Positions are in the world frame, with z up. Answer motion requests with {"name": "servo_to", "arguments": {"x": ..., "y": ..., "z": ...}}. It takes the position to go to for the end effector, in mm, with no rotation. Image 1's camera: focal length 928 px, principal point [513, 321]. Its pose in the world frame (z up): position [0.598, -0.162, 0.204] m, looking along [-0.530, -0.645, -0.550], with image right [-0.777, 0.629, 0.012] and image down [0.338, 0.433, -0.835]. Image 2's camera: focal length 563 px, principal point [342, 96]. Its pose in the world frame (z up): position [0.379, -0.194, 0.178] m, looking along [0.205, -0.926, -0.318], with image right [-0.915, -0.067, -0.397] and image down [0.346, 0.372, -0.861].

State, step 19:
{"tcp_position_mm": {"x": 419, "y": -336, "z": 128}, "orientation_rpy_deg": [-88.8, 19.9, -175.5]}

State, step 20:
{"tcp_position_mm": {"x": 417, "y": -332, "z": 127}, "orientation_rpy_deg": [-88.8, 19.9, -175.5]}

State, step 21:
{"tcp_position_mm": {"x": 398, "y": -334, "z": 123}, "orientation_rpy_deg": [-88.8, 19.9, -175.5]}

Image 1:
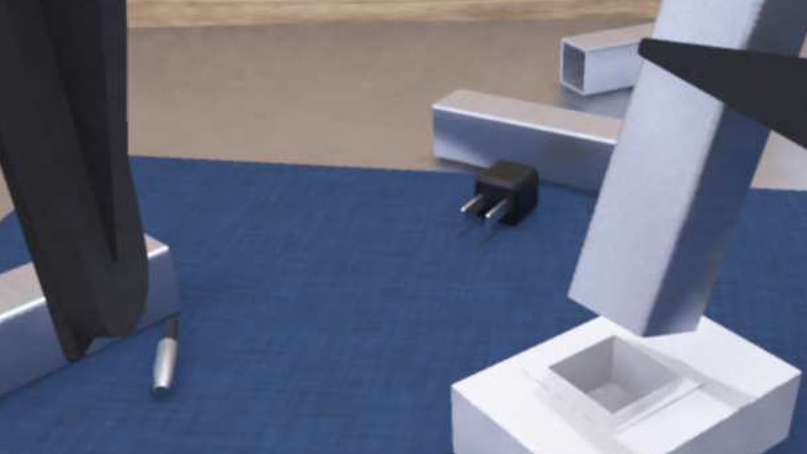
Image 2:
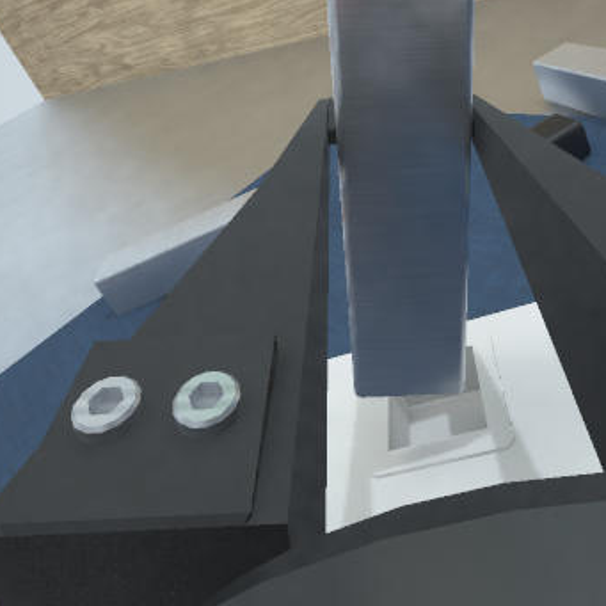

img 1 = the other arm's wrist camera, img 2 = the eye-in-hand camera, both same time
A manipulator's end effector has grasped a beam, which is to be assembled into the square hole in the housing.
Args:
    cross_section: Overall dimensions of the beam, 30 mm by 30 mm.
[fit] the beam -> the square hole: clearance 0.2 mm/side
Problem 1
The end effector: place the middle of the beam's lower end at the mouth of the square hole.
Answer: {"name": "servo_to", "arguments": {"x": 398, "y": -339, "z": 98}}
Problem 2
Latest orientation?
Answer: [-88.8, 19.9, -175.5]
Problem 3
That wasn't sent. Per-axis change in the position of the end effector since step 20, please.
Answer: {"x": -19, "y": -2, "z": -4}
